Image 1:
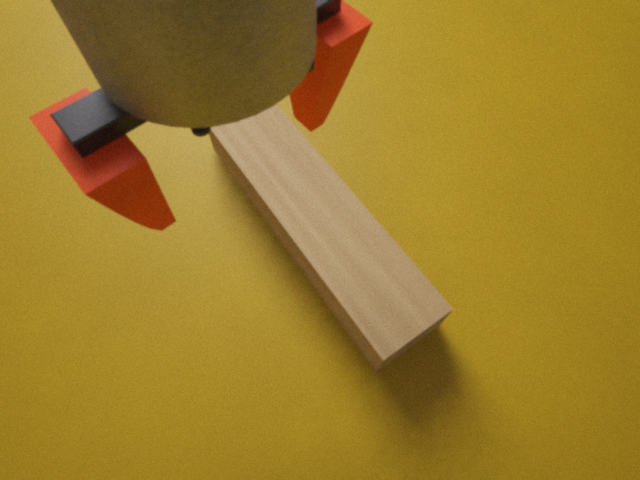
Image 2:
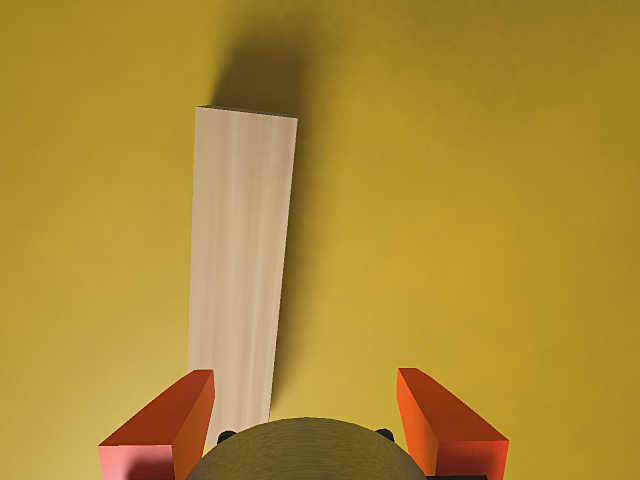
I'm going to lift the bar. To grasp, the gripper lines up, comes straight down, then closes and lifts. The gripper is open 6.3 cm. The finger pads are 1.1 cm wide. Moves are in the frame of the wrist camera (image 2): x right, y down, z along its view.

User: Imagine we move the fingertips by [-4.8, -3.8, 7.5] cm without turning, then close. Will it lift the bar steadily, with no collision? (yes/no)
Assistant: no
